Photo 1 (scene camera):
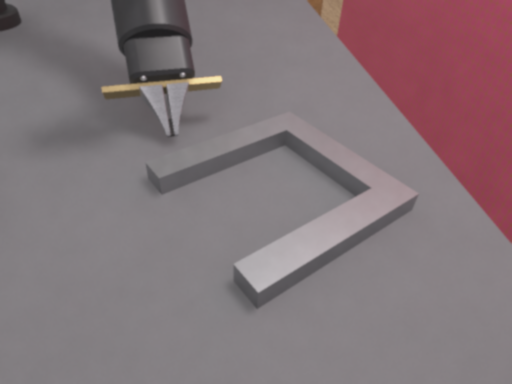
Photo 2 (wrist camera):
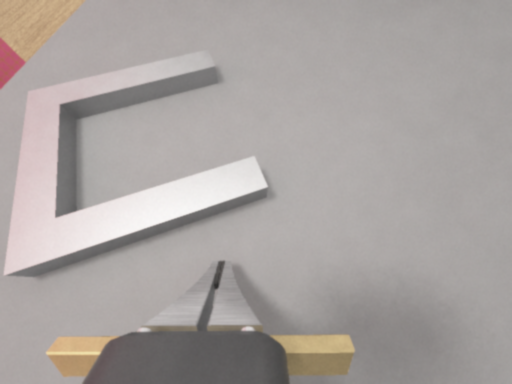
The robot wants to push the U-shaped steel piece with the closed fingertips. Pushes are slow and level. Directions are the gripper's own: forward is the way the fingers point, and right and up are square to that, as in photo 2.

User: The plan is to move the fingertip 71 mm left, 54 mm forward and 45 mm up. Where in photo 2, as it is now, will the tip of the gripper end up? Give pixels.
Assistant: (129, 161)

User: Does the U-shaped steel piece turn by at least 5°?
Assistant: No.

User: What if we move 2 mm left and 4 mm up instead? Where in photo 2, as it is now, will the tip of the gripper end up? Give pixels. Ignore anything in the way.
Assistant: (218, 257)

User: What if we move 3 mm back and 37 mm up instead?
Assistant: (215, 210)

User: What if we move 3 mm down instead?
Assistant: (222, 266)
